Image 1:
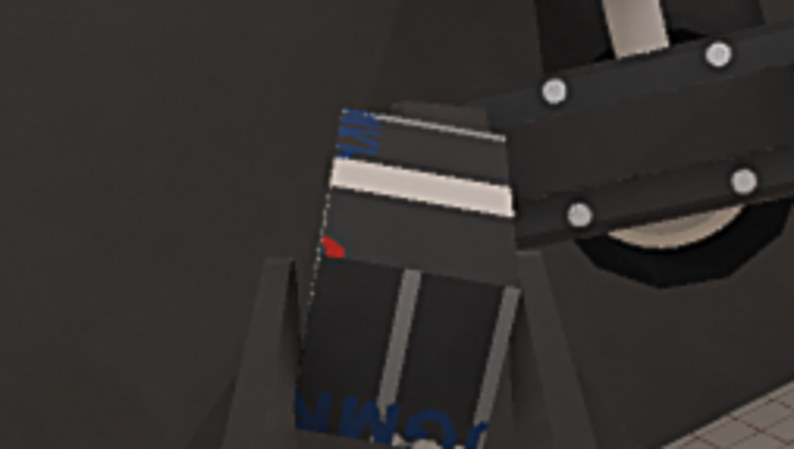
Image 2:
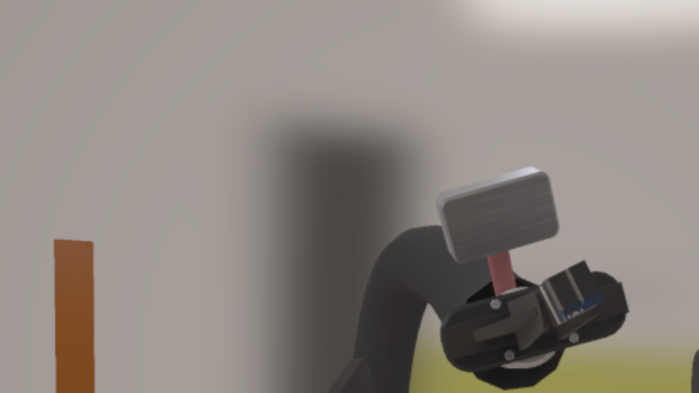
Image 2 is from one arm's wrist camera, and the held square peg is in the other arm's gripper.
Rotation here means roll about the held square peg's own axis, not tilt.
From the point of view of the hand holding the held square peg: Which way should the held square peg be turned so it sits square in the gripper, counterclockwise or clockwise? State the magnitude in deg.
counterclockwise, 12°

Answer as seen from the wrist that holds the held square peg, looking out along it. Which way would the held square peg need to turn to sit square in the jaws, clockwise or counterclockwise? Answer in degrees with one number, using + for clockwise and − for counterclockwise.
-12

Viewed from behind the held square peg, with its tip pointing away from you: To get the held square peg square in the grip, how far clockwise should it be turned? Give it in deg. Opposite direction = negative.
-12
